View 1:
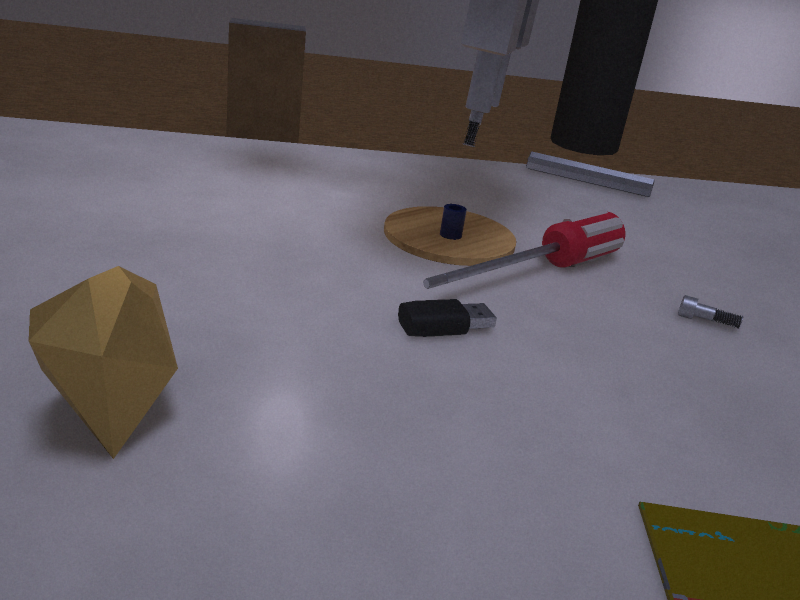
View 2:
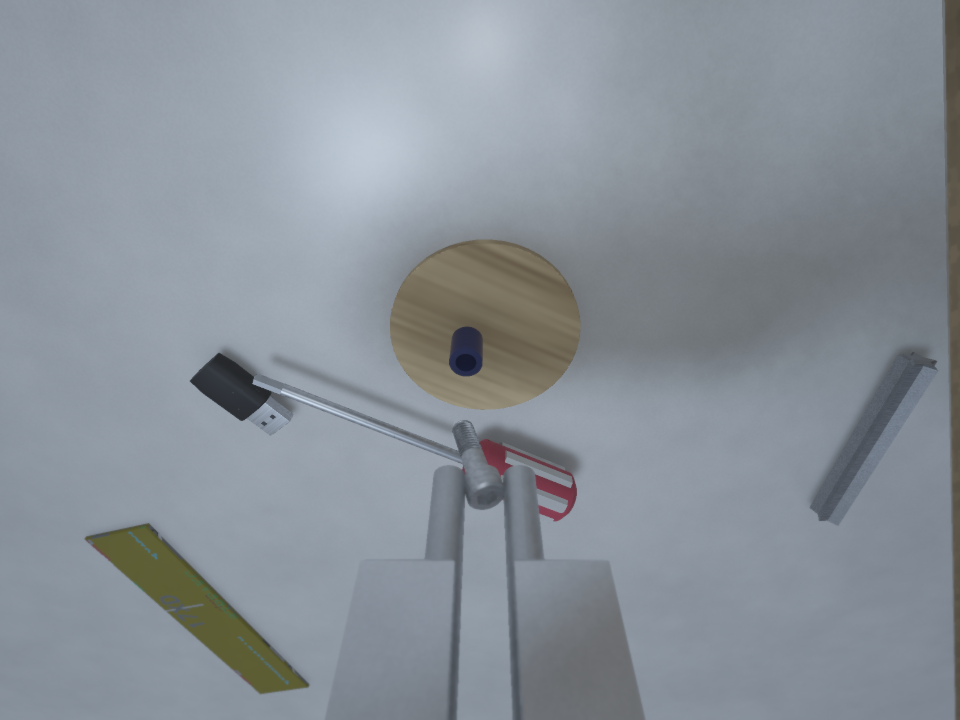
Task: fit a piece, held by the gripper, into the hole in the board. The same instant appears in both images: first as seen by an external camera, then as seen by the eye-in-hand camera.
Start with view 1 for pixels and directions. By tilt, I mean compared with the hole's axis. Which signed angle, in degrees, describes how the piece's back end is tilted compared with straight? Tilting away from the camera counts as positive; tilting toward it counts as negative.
+15°
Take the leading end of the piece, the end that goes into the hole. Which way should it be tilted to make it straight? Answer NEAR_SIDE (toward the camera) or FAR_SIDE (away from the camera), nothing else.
FAR_SIDE
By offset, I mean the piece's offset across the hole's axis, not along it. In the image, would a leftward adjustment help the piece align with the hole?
Yes
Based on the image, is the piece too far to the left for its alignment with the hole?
No
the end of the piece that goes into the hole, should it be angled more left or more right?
right
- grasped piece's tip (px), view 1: (468, 145)
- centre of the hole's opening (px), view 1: (455, 207)
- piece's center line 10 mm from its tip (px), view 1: (474, 124)
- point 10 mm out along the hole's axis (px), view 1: (458, 188)
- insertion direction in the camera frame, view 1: [-0.13, 0.88, 0.45]
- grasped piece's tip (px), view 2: (462, 427)
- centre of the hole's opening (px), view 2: (465, 362)
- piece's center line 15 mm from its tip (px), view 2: (476, 467)
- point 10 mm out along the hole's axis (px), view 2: (464, 380)
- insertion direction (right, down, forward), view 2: [0.01, -0.54, 0.84]
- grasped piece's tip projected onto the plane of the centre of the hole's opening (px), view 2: (466, 365)
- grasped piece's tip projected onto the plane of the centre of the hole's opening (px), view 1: (457, 208)
